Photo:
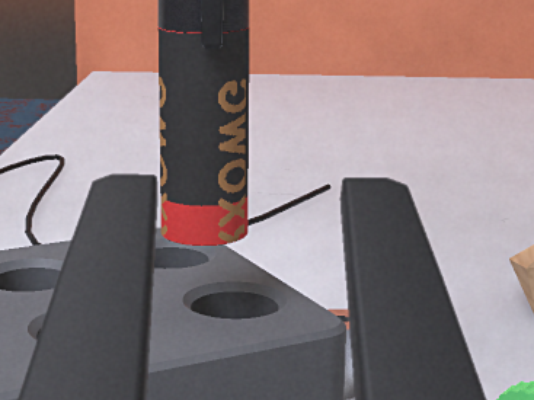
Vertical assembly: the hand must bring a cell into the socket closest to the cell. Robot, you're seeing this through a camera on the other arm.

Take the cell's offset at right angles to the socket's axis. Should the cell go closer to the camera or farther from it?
Farther
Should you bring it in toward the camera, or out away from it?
Out away from it
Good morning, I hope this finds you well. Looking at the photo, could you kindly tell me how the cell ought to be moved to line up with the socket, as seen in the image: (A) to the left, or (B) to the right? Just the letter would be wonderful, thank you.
B
